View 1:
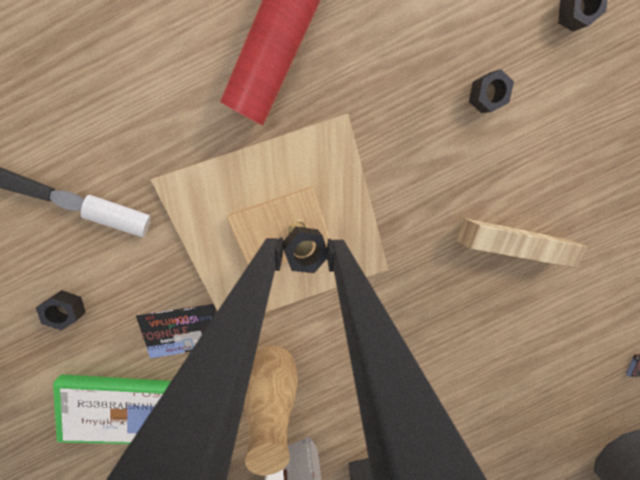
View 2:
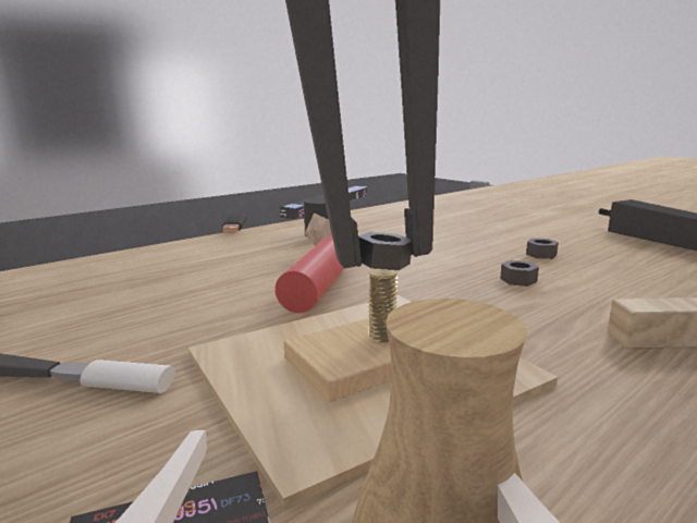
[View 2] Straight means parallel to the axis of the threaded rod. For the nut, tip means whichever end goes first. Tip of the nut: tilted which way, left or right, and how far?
6° to the left

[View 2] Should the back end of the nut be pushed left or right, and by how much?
Left, 6°

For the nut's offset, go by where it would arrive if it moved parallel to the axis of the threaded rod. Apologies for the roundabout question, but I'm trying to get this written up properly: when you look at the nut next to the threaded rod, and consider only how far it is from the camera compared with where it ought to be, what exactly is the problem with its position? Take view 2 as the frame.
It's too far from the camera
